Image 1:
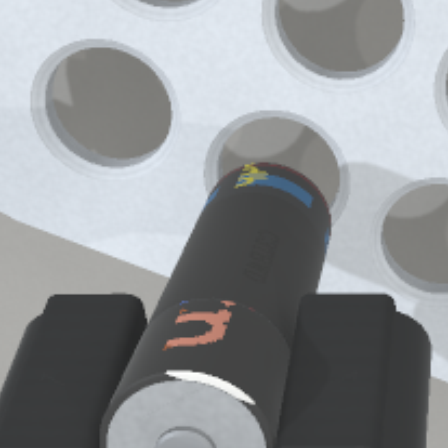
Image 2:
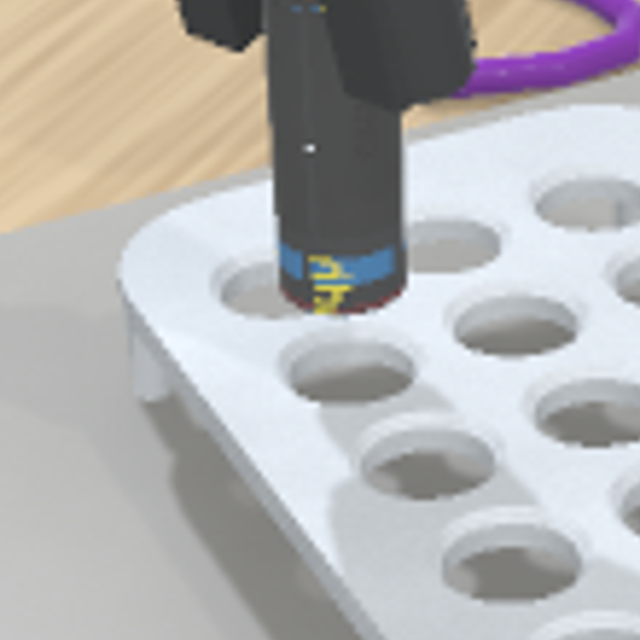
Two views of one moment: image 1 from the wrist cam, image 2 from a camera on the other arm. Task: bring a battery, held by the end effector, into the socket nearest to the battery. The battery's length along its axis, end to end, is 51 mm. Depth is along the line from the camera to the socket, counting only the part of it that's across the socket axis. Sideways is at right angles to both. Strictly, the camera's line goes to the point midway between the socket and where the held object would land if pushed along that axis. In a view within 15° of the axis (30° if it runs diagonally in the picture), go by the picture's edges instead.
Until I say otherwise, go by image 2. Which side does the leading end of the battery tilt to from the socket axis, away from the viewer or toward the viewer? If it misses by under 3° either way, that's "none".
none
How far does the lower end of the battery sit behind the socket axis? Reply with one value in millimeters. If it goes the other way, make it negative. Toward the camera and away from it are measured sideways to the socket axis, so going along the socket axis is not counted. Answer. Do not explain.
-1
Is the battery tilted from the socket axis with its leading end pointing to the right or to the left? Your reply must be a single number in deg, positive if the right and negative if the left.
-1
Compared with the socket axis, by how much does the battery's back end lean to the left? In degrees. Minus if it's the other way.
-1
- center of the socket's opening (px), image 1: (277, 179)
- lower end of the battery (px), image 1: (268, 221)
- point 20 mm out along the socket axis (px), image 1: (249, 246)
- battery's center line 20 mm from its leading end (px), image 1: (242, 295)
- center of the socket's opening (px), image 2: (350, 363)
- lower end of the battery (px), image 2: (343, 285)
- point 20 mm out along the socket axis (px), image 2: (339, 206)
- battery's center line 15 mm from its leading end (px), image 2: (337, 163)
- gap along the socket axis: 11 mm
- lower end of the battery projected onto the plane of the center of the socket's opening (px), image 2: (349, 368)
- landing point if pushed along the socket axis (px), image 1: (282, 186)
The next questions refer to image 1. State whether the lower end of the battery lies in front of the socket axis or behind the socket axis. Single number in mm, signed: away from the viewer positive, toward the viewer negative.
+1
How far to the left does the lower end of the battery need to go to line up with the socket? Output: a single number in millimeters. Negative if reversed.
+1
